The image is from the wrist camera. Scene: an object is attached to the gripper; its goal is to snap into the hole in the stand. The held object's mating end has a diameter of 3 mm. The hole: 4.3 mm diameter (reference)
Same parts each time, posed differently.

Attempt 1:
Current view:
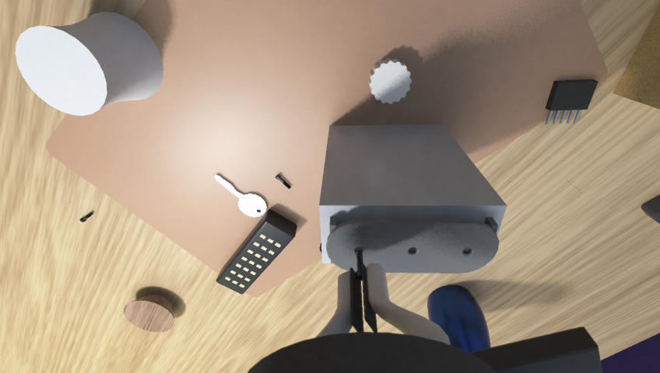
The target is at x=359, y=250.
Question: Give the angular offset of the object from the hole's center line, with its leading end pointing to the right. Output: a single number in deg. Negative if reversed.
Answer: 0
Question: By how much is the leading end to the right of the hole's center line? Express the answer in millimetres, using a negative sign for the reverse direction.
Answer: 0.0
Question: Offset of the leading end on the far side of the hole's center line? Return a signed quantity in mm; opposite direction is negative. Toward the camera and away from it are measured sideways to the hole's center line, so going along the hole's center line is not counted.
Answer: 0.0
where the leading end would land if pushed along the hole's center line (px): x=359, y=250
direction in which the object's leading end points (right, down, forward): [0.04, -0.52, 0.86]
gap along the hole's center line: 1.0 mm

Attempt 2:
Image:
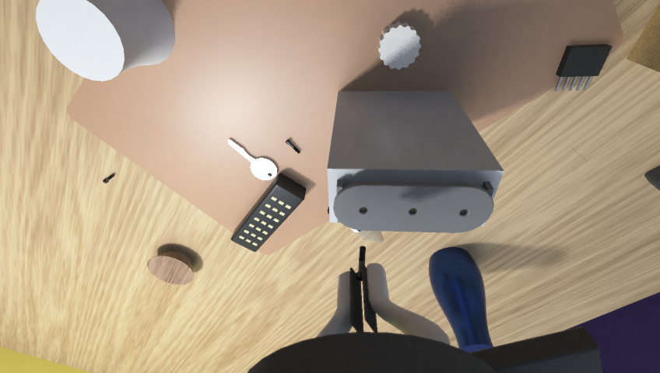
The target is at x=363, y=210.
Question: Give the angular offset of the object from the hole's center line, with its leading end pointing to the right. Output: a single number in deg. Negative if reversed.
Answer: 4
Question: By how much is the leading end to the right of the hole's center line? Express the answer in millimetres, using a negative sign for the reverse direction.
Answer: -0.8
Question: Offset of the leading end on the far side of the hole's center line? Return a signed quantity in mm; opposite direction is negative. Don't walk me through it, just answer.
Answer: 2.5
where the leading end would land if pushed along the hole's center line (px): x=362, y=214
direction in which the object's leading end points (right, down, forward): [0.12, -0.75, 0.65]
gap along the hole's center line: 23.3 mm

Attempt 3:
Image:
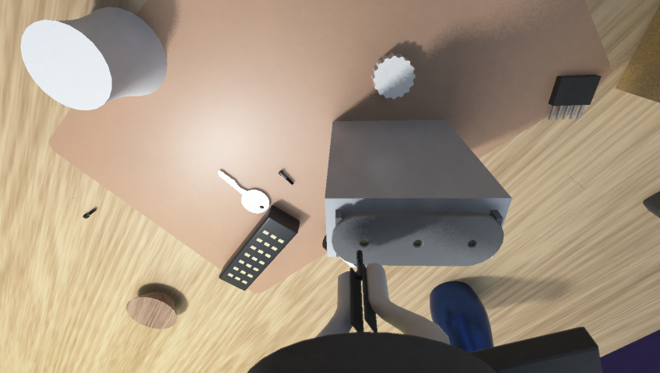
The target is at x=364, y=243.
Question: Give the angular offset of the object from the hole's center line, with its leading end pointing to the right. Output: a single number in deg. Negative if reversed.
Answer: 0
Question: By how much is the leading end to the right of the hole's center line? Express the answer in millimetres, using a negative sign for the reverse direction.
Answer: -2.9
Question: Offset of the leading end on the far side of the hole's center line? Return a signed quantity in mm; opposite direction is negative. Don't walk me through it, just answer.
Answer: 2.3
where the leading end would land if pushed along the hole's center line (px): x=359, y=247
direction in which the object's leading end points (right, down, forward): [0.04, -0.52, 0.85]
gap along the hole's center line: 3.4 mm

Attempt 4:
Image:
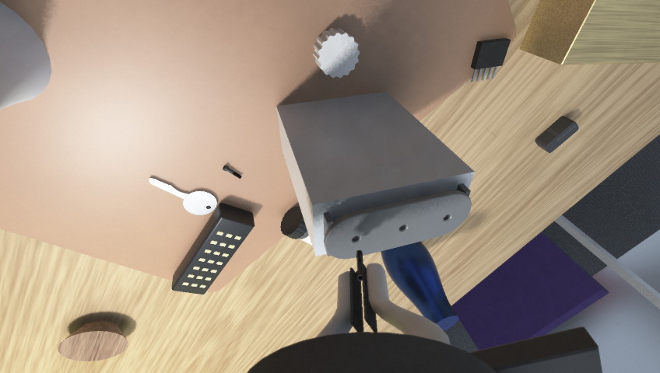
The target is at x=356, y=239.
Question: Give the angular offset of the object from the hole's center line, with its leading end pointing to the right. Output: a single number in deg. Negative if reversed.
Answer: 15
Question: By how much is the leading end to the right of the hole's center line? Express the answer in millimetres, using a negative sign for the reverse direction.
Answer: -1.3
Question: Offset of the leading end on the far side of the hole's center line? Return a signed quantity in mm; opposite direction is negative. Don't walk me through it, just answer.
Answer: 0.9
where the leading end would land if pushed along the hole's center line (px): x=354, y=241
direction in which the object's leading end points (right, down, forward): [0.04, -0.52, 0.86]
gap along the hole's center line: 7.0 mm

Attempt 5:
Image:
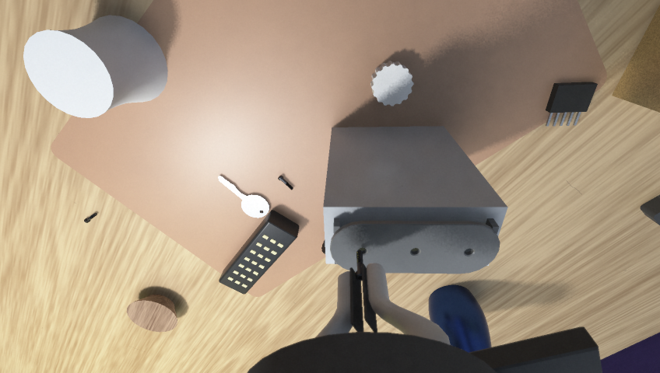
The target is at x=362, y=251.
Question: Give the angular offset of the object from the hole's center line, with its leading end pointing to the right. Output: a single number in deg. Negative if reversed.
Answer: 0
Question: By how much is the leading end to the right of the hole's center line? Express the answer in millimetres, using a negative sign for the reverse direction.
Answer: -1.6
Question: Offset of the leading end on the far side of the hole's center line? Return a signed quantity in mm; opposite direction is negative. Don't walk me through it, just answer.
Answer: -2.3
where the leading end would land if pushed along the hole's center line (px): x=359, y=248
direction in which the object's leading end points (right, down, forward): [0.04, -0.52, 0.86]
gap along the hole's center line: 2.8 mm

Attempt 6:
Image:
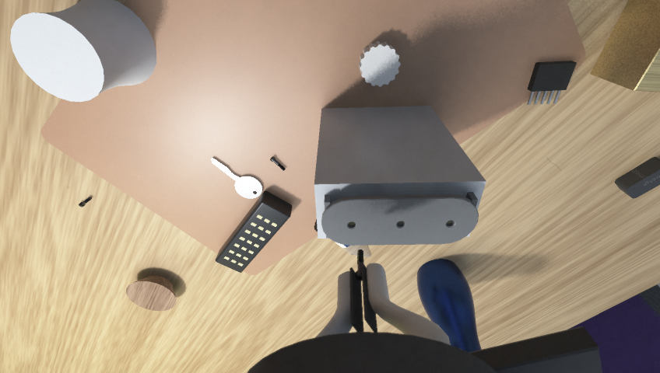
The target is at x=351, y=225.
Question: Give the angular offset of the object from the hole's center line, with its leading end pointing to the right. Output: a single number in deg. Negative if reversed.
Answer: 3
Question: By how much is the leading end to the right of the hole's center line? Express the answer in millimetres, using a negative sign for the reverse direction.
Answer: 3.2
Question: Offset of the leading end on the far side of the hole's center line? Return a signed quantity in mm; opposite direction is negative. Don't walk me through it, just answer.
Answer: 1.3
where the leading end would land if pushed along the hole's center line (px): x=358, y=226
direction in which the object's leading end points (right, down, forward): [0.08, -0.55, 0.83]
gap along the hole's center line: 17.8 mm

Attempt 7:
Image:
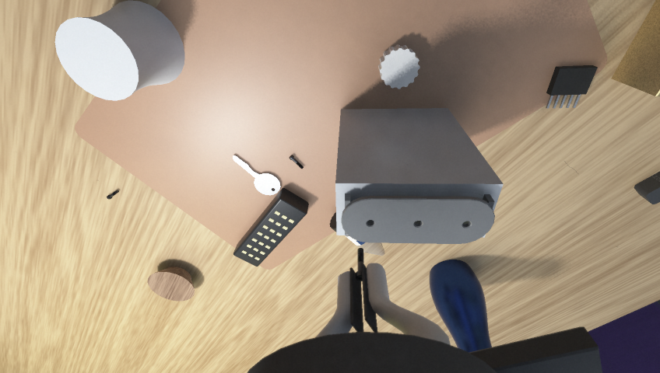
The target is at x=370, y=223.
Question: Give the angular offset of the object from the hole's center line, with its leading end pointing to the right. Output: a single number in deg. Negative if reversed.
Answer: 1
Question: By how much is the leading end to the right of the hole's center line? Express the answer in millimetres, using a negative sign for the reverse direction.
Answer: -6.0
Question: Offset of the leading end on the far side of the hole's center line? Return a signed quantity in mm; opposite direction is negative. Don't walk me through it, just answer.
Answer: -4.9
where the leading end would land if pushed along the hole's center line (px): x=359, y=217
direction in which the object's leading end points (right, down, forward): [0.07, -0.63, 0.77]
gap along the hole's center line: 24.1 mm

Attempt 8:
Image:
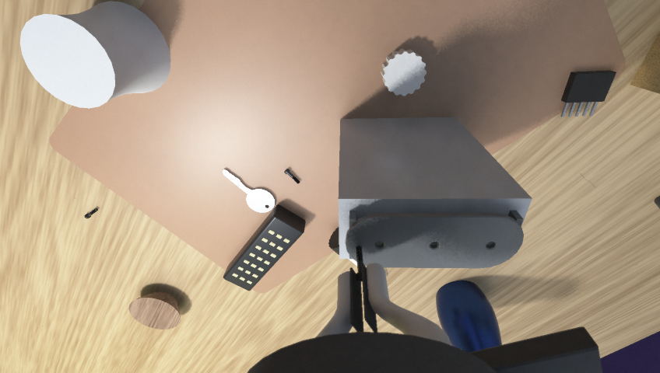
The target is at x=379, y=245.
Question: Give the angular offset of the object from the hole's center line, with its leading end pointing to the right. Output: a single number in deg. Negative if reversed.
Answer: 0
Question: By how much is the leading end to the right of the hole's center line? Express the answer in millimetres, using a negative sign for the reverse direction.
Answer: -9.9
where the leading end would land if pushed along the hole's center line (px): x=358, y=246
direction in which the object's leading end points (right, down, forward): [-0.02, -0.77, 0.64]
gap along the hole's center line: 0.6 mm
